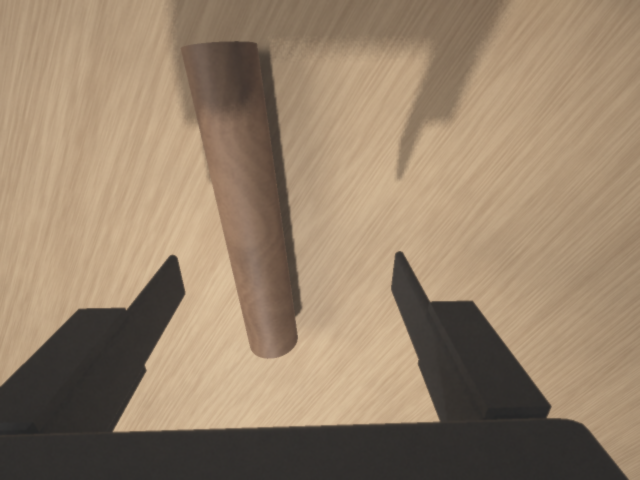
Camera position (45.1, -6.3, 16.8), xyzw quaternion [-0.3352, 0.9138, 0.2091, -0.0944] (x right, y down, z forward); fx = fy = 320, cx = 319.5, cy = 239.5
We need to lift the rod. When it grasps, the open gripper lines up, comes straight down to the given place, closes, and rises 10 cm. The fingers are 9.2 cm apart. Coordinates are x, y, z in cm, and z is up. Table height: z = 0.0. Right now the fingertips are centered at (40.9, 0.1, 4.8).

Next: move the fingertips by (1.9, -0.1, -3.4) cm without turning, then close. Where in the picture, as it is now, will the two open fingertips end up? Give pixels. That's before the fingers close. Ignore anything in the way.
(173, 217) and (353, 215)

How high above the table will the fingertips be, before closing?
1.5 cm

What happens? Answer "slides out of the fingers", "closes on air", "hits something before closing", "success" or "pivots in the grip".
success

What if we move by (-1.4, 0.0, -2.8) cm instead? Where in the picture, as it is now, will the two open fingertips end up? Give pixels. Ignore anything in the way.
(225, 260) and (398, 257)
